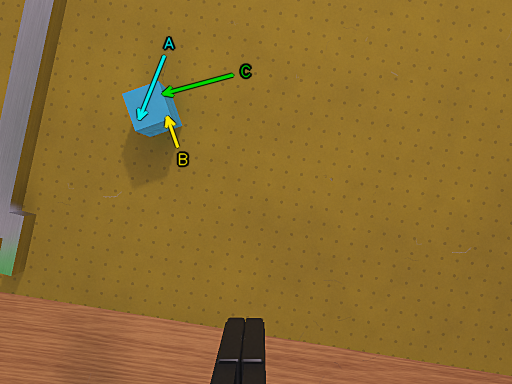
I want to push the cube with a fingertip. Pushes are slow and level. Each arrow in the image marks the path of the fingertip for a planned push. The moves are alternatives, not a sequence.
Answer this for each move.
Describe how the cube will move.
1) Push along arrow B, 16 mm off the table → It slides, and turns counterclockwise by about 30° (seen from above).
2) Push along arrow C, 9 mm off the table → It slides, and turns counterclockwise by about 20° (seen from above).
